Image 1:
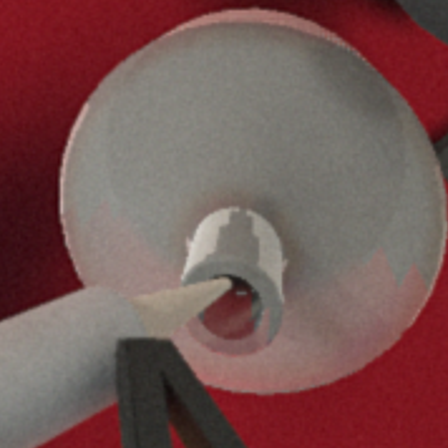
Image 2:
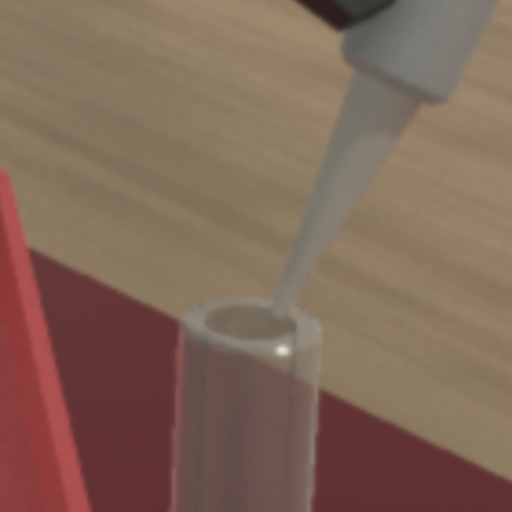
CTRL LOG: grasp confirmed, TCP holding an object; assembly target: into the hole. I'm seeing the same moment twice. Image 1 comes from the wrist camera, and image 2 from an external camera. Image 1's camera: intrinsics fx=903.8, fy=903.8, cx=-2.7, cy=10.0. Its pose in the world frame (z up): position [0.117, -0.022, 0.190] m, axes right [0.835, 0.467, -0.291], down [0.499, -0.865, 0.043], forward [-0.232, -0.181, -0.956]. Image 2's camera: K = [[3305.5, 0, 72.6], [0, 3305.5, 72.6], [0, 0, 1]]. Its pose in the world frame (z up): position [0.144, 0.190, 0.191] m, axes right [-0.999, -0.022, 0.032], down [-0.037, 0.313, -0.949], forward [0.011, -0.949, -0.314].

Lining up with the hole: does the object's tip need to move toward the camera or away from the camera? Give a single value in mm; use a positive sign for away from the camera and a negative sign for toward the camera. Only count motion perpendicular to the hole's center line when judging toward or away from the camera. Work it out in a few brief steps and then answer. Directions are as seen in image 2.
Image 2: tip at [276, 315], hole at [250, 322]
Image 1: tip at [226, 283], hole at [229, 307]
Let g be the gap along the axis, d the offset away from image 2's camera, and s the offset to the right in image 2
s ≈ 2.0 mm
In image 2 it looks 0.7 mm out along the axis: 0.92 g + 0.38 d = 0.7
In image 1 it looks -2.4 mm out along the axis: 0.35 g + 0.84 d - 0.41 s = -2.4
Solving: g = 1.9 mm, d = -2.7 mm
=> 2.7
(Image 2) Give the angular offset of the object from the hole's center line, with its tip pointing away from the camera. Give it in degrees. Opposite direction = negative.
-15
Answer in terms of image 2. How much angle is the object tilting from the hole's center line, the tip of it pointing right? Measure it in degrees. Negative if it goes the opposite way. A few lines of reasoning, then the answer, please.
Tip at [276, 315]
20 mm back along its center line: [386, 89]
If it were straight, that would be at [289, 77]
The difference has a component of 98.9 px right
At about 12.78 px/mm, that's 98.9 / 12.78 = 7.7 mm
Its rear end leans asin(7.7 / 20) = 23° that way, so its tip points left
=> -23
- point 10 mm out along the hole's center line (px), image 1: [224, 342]
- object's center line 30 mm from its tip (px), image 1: [45, 369]
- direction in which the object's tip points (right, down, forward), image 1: [0.69, -0.03, 0.72]
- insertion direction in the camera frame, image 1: [0.29, -0.04, 0.96]
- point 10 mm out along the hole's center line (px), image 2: [256, 206]
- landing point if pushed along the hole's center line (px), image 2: [274, 337]
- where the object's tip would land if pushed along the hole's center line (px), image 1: [226, 277]
